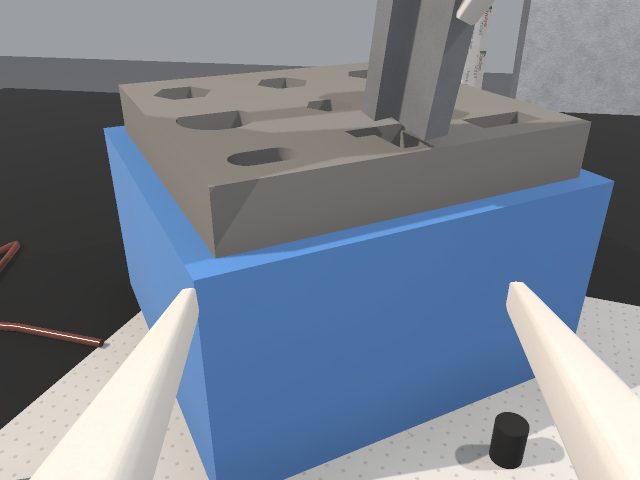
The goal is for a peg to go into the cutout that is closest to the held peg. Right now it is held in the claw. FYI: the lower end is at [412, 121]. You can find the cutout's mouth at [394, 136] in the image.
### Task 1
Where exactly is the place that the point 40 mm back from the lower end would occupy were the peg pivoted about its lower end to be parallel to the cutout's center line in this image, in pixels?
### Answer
[419, 24]
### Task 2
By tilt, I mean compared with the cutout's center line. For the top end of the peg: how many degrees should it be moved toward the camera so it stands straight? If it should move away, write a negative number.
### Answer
-11°
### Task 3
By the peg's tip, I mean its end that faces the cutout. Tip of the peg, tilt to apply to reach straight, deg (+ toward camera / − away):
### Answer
11°
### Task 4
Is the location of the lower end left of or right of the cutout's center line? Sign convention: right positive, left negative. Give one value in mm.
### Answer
+7.3
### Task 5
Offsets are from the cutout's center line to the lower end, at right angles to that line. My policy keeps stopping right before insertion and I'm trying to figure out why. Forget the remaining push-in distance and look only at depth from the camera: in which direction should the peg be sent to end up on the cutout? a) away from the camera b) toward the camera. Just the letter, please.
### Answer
a
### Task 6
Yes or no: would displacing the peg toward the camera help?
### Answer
No
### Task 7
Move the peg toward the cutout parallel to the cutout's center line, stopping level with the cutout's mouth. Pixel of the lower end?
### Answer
[410, 139]
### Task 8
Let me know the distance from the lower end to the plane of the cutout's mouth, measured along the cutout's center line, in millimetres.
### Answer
8.4 mm
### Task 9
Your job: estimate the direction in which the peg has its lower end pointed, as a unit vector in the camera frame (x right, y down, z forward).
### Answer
[-0.08, 0.77, 0.63]
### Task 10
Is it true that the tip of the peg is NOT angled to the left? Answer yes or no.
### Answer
no
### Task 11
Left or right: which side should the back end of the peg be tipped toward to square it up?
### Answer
Left
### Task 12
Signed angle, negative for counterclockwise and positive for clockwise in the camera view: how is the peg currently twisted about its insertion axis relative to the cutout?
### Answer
-5°
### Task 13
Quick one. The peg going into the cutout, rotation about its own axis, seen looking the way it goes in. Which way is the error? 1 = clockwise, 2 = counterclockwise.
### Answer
2
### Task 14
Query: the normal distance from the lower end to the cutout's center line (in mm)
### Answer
8.5 mm
